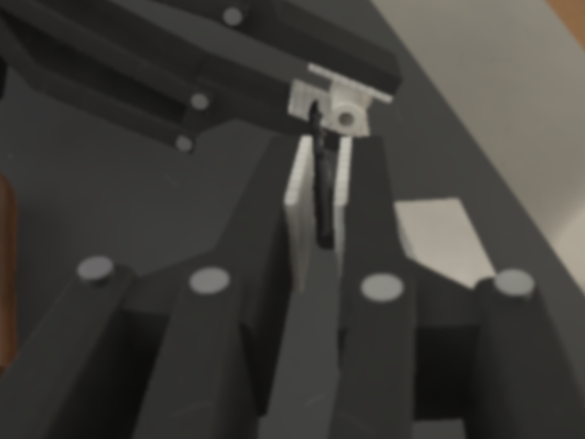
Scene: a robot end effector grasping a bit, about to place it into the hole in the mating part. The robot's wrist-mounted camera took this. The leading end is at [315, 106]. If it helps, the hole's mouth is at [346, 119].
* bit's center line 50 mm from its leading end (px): [326, 221]
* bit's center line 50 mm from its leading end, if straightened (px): [277, 221]
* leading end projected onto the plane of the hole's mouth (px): [315, 105]
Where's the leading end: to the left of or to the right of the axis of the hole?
left
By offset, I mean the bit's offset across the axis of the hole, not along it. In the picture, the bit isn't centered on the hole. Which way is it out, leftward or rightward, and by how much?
Leftward, 8.8 mm
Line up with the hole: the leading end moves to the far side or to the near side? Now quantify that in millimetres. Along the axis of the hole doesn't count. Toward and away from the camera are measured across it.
far side, 1.8 mm
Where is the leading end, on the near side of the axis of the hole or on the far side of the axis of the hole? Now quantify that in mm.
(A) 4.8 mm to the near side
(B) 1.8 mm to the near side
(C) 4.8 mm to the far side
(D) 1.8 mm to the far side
B
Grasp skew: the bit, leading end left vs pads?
yes
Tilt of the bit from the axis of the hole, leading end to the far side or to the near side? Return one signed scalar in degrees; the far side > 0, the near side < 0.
3
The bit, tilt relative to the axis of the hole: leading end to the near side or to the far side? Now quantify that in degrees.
far side, 3°
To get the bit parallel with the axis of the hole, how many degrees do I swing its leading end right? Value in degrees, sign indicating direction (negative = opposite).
10
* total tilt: 10°
